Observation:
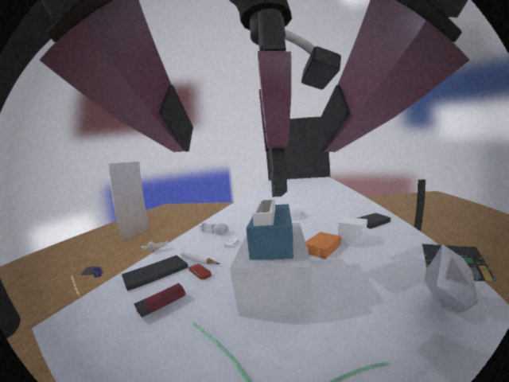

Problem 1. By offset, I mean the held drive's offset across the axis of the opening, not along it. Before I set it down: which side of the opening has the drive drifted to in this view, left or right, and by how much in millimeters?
Right, 14.7 millimeters

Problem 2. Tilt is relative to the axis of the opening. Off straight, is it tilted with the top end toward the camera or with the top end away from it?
Top away
